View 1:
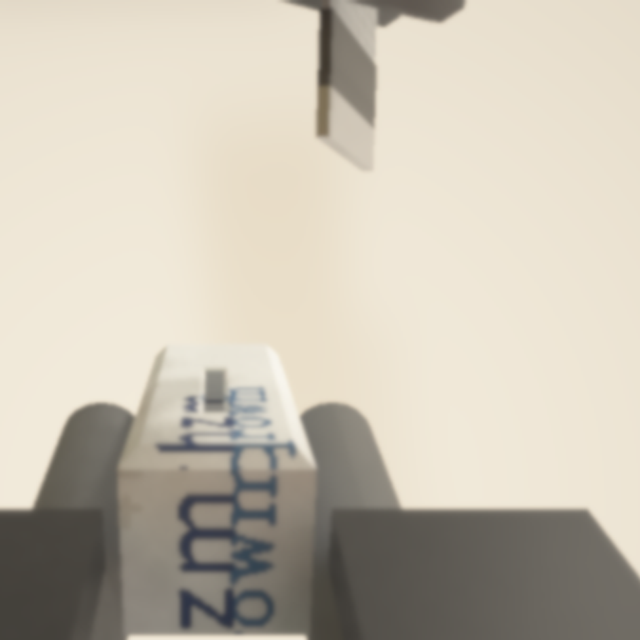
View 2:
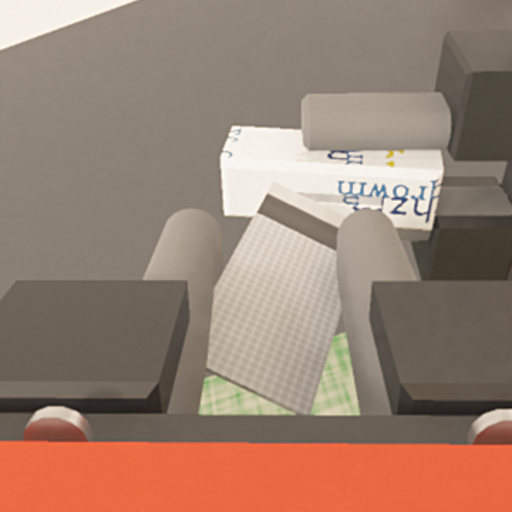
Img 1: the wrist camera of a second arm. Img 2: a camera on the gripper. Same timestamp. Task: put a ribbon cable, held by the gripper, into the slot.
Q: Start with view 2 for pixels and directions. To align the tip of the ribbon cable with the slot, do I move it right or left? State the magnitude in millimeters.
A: Right, 3.3 mm

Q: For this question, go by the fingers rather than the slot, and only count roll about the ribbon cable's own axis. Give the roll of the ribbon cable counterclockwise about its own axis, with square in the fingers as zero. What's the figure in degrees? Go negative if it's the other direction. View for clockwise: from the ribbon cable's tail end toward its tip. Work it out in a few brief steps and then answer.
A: Across its tip, its midline runs from (272, 183) to (365, 229)
Square in the fingers, that would run from (269, 198) to (370, 214)
So it's rolled about 21° clockwise
=> -21

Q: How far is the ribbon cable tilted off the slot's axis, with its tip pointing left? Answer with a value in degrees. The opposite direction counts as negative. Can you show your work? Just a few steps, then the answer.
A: Tip at (318, 206)
30 mm back along its center line: (272, 317)
If it were straight, that would be at (303, 323)
The difference has a component of 31.2 px left
At about 6.92 px/mm, that's 31.2 / 6.92 = 4.5 mm
Its tail end leans asin(4.5 / 30) = 9° that way, so its tip points right
=> -9

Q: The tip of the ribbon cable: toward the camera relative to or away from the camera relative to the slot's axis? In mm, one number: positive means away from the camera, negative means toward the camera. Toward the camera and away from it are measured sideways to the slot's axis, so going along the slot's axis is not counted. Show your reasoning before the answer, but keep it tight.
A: View 2: tip at (318, 206), slot at (336, 199)
View 1: tip at (347, 155), slot at (214, 387)
Let g be the gap along the axis, d the offset away from view 2's camera, and s the offset to the right in view 2
s ≈ -3.3 mm
In view 2 it looks 1.4 mm out along the axis: 0.55 g + 0.84 d + 0.02 s = 1.4
In view 1 it looks 21.5 mm out along the axis: 0.98 g + 0.01 d - 0.22 s = 21.5
Solving: g = 21.3 mm, d = -12.2 mm
=> -12.2

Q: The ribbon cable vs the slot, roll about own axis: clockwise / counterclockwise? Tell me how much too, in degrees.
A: Clockwise, 21 degrees
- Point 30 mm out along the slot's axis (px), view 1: (213, 50)
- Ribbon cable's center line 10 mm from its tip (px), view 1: (351, 40)
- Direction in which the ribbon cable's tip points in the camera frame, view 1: [-0.01, 0.98, 0.20]
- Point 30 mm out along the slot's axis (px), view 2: (327, 290)
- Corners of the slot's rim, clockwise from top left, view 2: (291, 192), (382, 198), (381, 206), (291, 200)
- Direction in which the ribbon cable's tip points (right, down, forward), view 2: [0.29, -0.63, 0.73]
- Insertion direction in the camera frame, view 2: [0.14, -0.65, 0.75]
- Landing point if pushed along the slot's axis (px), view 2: (326, 148)
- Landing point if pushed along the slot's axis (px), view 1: (337, 381)

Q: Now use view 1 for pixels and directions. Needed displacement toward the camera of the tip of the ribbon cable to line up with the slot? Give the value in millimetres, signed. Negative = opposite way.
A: 3.6

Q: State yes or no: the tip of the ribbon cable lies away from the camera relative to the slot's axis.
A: Yes
